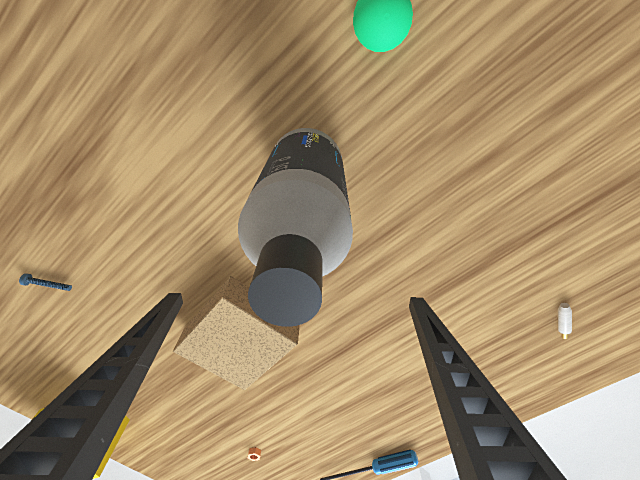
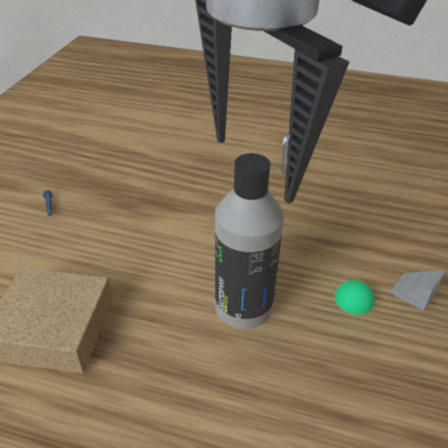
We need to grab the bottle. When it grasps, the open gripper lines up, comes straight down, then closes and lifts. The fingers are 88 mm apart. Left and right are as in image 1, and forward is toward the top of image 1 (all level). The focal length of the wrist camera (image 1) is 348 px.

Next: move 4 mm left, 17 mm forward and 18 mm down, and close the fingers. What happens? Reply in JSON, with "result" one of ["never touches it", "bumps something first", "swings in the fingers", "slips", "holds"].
{"result": "slips"}

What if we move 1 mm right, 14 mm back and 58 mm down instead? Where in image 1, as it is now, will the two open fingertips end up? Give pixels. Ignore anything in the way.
(226, 252) and (385, 254)

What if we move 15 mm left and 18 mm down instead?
(162, 271) and (365, 274)

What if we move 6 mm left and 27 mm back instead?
(181, 348) and (388, 352)

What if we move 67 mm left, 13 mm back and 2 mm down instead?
(27, 319) and (240, 323)

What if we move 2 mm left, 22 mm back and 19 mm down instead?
(202, 309) and (390, 313)

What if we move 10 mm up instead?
(171, 316) and (415, 320)

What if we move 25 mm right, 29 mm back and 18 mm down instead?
(259, 323) and (446, 327)
